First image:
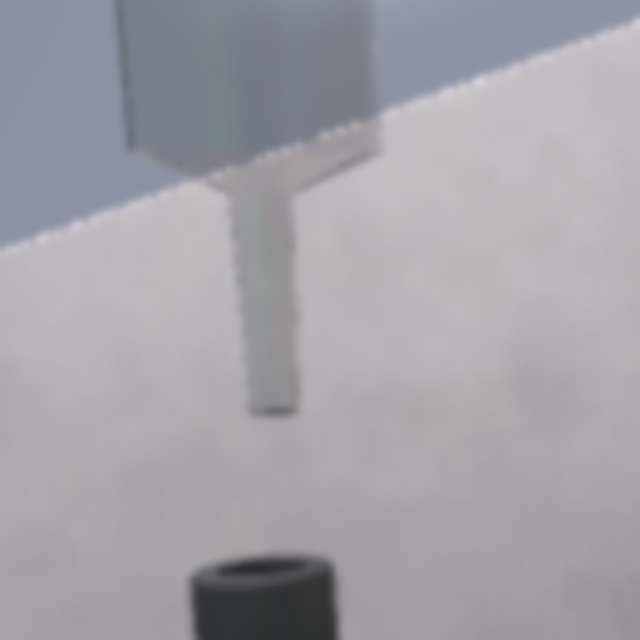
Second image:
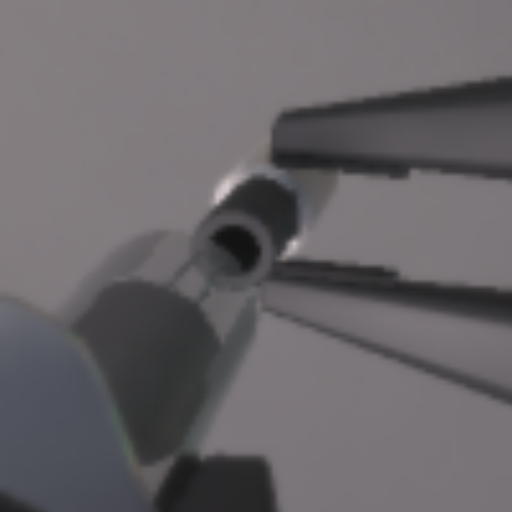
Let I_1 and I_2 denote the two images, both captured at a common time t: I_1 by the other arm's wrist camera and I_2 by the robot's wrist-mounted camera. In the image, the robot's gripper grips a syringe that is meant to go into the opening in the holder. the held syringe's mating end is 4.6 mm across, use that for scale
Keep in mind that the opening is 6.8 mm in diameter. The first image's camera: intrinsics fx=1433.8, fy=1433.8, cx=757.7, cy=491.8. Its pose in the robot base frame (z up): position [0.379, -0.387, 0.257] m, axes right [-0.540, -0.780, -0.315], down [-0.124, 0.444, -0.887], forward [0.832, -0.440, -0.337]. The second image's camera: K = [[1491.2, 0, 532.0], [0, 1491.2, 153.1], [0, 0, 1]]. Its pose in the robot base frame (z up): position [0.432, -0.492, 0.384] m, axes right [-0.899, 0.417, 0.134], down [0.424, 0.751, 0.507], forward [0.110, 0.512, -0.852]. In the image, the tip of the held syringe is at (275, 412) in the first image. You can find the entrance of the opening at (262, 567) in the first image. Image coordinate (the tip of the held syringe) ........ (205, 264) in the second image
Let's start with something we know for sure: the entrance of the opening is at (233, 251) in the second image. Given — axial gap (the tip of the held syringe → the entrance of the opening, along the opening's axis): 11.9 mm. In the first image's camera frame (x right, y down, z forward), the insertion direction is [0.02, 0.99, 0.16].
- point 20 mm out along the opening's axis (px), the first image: (240, 306)
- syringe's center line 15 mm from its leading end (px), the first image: (262, 213)
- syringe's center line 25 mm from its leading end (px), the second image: (159, 330)
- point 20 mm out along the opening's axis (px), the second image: (195, 300)
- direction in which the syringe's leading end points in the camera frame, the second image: [-0.03, -0.19, 0.98]
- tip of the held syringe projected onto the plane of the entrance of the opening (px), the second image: (227, 237)
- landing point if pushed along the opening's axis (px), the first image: (287, 564)

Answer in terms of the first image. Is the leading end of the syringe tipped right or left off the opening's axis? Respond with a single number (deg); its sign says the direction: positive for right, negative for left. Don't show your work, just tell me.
-0.7

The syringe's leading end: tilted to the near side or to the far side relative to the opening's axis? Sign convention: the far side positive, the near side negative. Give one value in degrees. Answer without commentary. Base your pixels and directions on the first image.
3.1

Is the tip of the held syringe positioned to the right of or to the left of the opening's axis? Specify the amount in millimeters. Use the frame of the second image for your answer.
0.6 mm left
